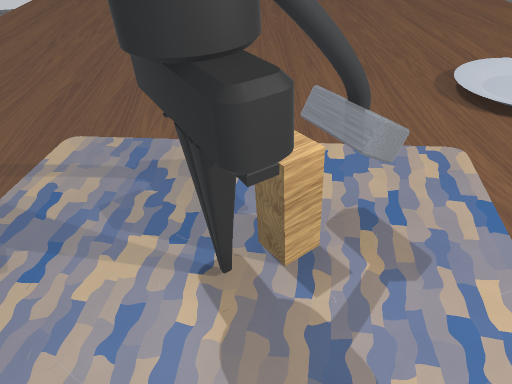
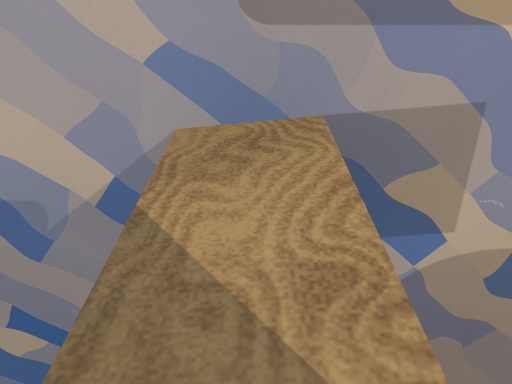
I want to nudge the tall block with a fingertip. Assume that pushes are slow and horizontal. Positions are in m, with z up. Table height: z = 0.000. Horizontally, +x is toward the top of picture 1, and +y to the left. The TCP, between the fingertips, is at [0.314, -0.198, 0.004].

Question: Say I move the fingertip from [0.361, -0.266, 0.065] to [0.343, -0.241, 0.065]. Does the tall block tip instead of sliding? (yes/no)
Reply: yes
